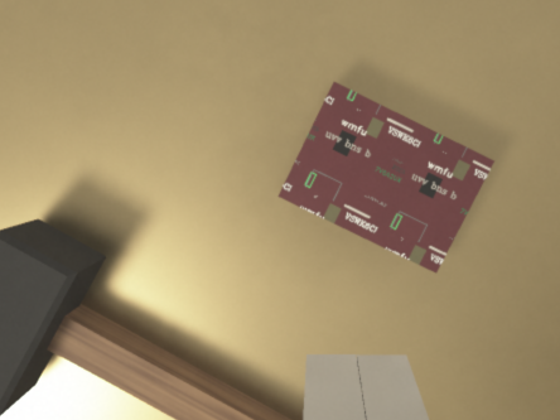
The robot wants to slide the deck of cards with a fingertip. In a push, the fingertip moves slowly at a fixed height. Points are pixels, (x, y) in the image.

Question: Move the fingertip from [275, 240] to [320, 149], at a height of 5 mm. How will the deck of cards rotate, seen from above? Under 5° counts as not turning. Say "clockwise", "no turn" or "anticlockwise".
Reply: clockwise
